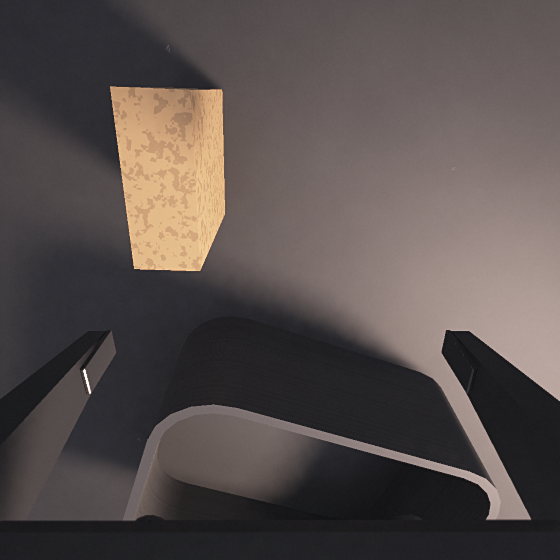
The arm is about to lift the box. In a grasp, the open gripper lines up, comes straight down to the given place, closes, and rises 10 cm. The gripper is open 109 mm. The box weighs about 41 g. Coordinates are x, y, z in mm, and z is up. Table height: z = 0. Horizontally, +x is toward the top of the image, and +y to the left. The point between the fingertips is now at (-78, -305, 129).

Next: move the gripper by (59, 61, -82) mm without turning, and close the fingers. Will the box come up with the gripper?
Yes

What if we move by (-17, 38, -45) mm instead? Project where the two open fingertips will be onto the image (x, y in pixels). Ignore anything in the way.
(74, 316) and (316, 316)

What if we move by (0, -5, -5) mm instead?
(135, 333) and (453, 332)

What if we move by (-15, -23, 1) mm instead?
(186, 377) and (502, 377)

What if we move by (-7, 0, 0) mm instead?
(117, 358) and (439, 358)

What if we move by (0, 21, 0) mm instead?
(50, 341) and (379, 341)

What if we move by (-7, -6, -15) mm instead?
(149, 335) and (441, 335)

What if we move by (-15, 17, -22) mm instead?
(99, 342) and (374, 342)

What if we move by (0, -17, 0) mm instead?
(165, 341) and (494, 341)
